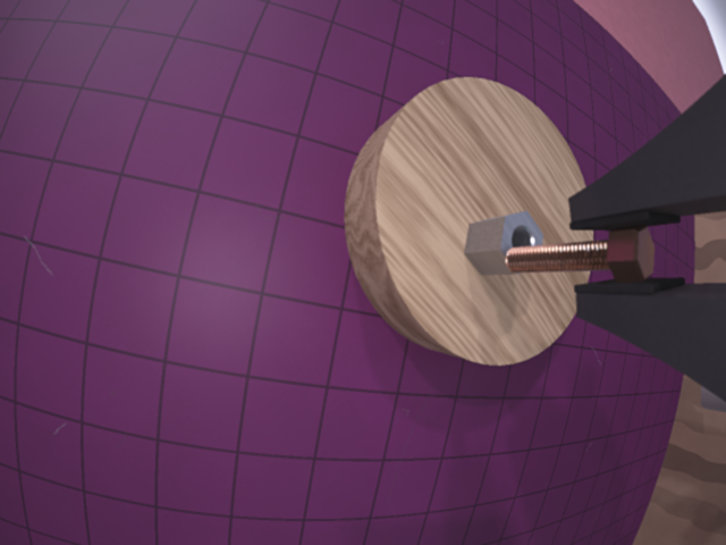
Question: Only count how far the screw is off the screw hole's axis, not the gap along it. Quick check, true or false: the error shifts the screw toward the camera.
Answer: True
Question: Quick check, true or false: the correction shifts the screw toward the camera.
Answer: False
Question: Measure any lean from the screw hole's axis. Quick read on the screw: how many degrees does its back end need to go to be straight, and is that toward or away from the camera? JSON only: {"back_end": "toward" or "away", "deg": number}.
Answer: {"back_end": "toward", "deg": 4}
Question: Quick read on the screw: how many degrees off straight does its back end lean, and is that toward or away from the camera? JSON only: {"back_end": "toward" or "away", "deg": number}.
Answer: {"back_end": "away", "deg": 4}
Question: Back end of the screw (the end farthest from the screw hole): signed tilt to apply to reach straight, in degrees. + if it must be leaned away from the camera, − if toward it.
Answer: -4°
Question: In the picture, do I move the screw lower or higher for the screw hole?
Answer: Move it higher in the picture.
